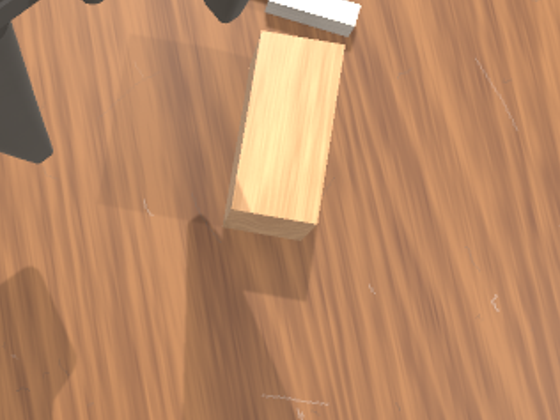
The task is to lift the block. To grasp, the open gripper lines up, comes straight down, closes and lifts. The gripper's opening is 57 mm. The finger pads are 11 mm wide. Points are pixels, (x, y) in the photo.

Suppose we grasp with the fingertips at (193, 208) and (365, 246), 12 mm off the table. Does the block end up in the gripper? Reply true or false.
true
